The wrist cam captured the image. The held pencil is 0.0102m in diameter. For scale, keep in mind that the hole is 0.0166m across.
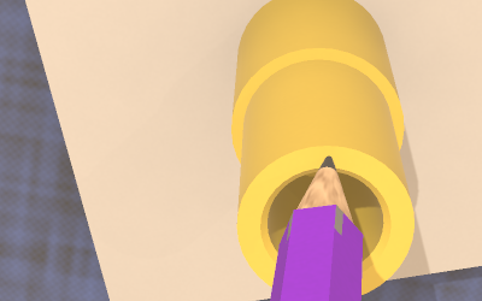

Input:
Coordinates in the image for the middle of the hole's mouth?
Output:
[325, 226]

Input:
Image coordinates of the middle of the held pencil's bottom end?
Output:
[328, 159]

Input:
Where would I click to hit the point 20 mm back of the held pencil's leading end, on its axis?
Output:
[322, 226]

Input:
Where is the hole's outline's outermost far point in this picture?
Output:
[330, 277]

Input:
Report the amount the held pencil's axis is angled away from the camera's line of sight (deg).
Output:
24

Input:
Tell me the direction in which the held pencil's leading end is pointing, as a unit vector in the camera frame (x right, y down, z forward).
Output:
[0.08, -0.43, 0.90]

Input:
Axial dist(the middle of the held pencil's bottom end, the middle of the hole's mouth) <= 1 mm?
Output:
yes

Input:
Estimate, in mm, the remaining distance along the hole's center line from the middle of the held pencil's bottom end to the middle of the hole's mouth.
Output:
0.2 mm

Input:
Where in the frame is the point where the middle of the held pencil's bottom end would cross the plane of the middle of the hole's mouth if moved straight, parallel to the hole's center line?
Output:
[328, 158]

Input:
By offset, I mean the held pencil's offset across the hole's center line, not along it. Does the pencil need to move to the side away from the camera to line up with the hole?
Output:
Yes

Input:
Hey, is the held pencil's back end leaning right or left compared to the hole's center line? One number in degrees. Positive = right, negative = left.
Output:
-5

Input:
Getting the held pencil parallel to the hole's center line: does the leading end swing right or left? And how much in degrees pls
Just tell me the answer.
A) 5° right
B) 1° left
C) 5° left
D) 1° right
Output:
C

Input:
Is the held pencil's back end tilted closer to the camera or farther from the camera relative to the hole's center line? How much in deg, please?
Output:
1° closer

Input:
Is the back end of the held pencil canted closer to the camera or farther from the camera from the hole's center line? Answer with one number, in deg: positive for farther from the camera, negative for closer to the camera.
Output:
-1
